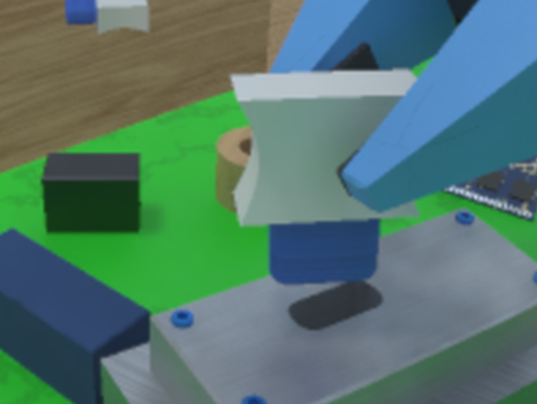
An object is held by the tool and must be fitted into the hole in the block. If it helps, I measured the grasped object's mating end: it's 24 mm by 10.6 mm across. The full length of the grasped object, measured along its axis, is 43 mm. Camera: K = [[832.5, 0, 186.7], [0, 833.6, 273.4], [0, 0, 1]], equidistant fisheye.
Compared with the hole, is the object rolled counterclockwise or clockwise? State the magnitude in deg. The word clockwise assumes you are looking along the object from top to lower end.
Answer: 27 degrees clockwise
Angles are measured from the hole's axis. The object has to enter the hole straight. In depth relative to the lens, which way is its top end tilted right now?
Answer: Away from the lens
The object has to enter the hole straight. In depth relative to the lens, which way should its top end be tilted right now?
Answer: Toward the lens
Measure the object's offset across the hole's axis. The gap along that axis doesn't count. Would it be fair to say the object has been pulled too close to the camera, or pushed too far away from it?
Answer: pulled
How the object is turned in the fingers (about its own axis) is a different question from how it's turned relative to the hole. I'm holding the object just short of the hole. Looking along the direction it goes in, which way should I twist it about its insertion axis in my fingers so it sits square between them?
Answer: Counterclockwise
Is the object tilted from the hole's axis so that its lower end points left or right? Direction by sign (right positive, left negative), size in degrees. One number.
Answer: +5
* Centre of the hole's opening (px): (336, 304)
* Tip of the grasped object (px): (322, 271)
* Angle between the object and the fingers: 60 degrees
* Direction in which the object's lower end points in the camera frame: [0.05, 0.85, 0.52]
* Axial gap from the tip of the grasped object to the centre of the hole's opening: 12 mm
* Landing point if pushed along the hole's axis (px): (315, 312)
